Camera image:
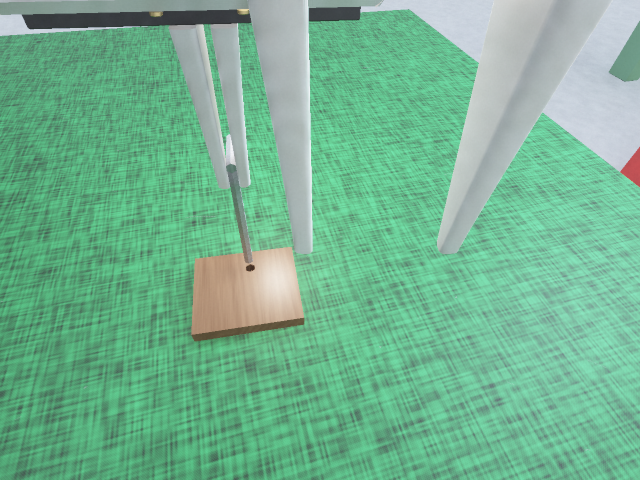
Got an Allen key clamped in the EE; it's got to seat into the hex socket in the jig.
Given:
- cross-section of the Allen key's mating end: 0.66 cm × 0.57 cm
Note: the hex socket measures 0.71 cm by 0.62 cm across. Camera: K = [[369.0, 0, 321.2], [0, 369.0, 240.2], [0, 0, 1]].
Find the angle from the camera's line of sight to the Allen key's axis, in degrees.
42
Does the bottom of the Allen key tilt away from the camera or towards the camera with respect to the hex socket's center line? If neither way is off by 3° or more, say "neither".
neither
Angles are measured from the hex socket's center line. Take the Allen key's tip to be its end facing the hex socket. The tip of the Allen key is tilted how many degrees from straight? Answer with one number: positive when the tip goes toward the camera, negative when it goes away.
+2°
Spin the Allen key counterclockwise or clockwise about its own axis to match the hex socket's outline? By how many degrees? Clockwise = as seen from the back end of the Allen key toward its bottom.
Hard to tell from this view: probably between 20° clockwise and 14° counterclockwise. I'd look again from closer, or from another side.
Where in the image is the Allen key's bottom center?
(248, 260)
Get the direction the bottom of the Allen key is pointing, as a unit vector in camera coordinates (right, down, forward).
[-0.02, 0.69, 0.72]
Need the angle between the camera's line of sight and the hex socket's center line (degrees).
38
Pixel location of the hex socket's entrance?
(250, 267)
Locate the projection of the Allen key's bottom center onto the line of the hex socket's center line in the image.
(248, 261)
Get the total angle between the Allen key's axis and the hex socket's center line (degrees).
2
